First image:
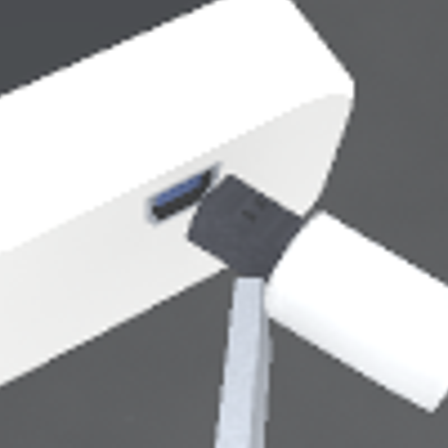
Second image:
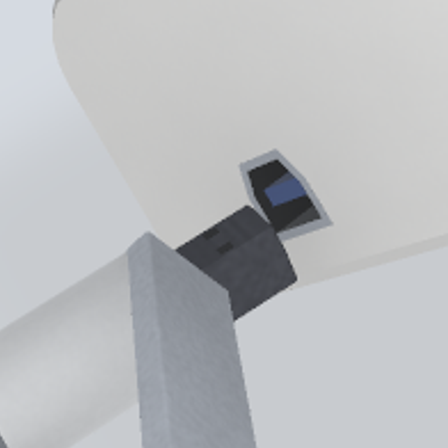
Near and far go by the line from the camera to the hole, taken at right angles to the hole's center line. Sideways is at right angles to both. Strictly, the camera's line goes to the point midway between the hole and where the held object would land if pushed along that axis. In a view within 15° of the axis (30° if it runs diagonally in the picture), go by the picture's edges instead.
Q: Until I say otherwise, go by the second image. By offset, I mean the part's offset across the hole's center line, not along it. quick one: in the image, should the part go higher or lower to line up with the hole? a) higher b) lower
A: a
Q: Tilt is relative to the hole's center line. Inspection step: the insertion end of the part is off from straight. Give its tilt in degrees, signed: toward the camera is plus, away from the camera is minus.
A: 24°
